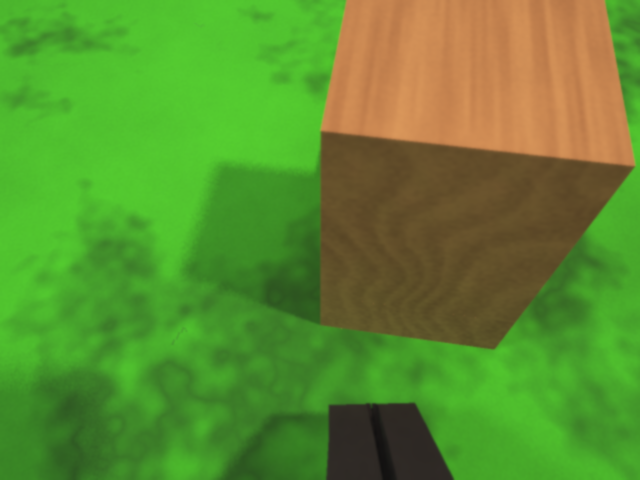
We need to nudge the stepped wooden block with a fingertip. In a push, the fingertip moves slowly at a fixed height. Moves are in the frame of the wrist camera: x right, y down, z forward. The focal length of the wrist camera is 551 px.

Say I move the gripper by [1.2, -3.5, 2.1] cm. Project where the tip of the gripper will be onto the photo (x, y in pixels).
[415, 228]

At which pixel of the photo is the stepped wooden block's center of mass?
[431, 157]

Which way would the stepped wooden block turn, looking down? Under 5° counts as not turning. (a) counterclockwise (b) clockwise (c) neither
c
